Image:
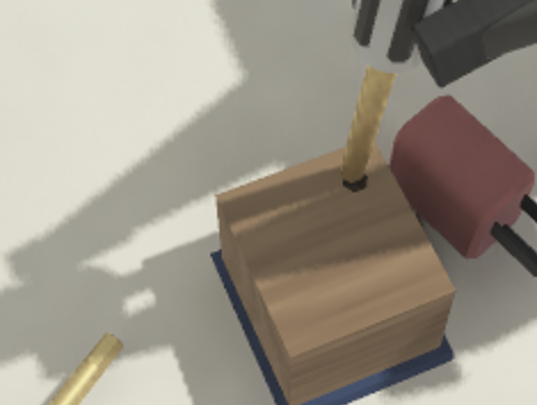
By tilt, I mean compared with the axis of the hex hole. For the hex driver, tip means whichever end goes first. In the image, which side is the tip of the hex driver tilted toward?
Left

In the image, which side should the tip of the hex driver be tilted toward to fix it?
Right

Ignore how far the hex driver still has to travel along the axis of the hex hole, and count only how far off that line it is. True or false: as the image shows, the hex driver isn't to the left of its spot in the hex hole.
False

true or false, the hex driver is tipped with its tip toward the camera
false

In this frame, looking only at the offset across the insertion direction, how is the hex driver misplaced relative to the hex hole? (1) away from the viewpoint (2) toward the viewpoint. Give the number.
1
